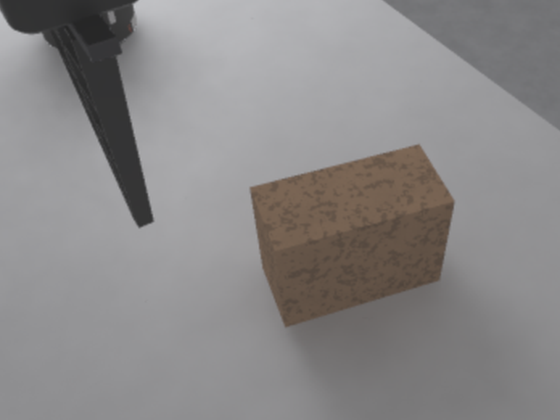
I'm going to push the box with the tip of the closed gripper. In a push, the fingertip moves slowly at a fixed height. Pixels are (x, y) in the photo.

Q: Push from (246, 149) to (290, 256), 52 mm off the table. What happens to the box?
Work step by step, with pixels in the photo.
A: In the photo, it goes mostly down.
The center of mass is at (351, 237). Projected to the push's height, it's at (351, 217).
The push's line passes left of the center of mass.
Pushing down, left of the center of mass, turns it counterclockwise.
Answer: It slides, and turns counterclockwise by about 40° (seen from above).
